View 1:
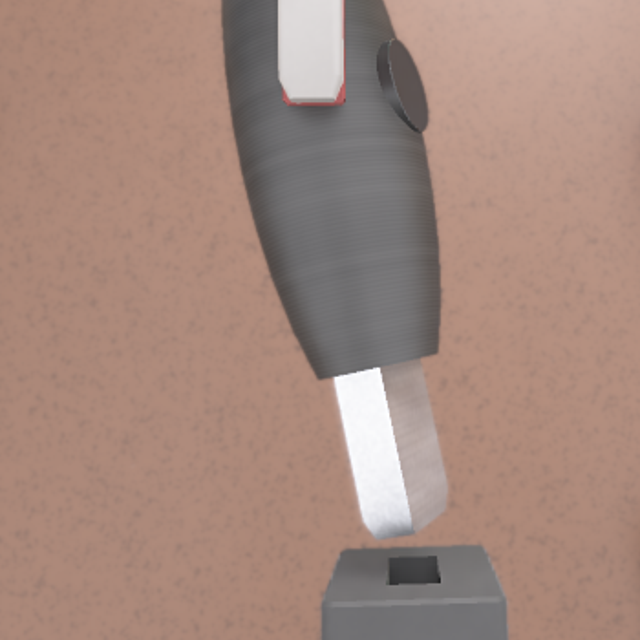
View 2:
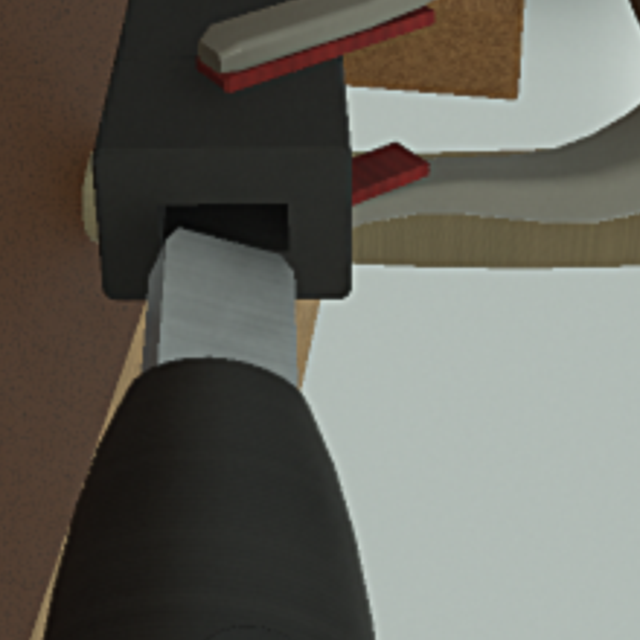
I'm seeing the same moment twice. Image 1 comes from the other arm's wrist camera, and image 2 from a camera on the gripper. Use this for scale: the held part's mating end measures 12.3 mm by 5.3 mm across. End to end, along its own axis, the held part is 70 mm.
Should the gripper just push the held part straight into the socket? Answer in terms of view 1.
No. Tilt the held part's tail end 11° right, pivoting on its tip. Twist it 21° counterclockwise, as seen from its tail end. Then guide it straight in.

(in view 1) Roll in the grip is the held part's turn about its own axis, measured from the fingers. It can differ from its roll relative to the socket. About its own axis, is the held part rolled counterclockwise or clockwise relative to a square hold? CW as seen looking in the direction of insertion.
Clockwise

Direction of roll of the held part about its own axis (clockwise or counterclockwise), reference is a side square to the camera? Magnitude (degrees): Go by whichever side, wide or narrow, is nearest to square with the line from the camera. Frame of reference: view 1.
23° clockwise
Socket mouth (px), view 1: (413, 569)
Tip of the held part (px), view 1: (412, 524)
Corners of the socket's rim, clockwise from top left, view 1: (388, 557), (437, 556), (441, 583), (385, 585)
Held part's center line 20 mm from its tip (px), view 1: (374, 342)
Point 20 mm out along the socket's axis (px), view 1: (408, 380)
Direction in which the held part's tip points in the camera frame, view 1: [0.21, 0.97, -0.13]
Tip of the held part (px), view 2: (221, 256)
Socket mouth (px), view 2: (223, 228)
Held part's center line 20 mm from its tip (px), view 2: (217, 438)
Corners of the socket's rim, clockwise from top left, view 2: (157, 204), (288, 203), (289, 252), (160, 252)
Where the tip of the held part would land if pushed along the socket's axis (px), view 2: (223, 228)
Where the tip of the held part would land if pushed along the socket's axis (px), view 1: (413, 569)

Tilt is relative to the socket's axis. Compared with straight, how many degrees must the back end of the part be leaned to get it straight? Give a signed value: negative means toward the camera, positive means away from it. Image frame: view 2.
-11°
